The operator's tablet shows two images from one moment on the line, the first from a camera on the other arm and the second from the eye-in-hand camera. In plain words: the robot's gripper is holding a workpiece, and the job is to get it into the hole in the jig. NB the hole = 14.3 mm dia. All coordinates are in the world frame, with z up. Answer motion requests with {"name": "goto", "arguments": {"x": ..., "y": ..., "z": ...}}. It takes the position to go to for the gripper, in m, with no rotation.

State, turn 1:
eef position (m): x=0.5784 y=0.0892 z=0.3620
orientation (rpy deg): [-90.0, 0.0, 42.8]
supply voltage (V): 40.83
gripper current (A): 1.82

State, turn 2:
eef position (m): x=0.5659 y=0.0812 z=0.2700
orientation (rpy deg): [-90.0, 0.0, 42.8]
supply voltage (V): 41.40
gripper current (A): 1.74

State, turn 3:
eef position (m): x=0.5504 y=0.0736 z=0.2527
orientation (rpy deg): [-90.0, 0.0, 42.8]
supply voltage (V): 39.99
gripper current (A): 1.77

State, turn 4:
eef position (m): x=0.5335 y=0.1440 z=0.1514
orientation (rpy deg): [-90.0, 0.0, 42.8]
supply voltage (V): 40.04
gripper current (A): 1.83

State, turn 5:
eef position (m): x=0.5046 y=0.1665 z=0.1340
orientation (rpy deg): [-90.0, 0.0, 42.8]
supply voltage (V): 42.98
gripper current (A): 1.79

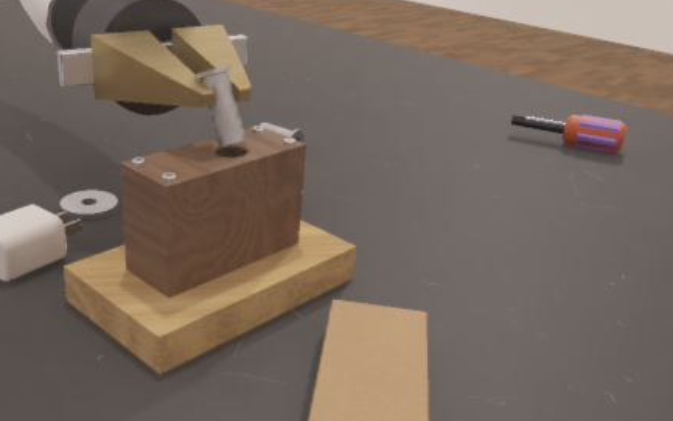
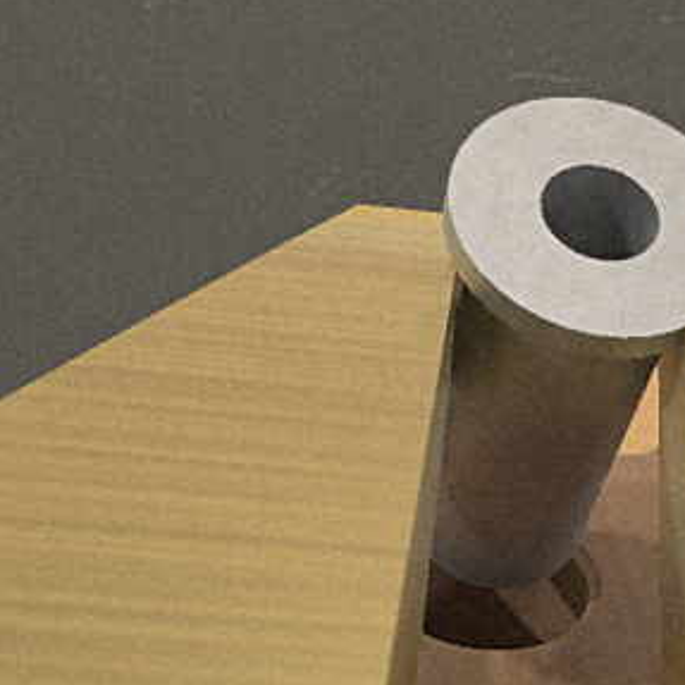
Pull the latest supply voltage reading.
42.98 V
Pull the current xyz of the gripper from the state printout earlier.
x=0.5046 y=0.1665 z=0.1340
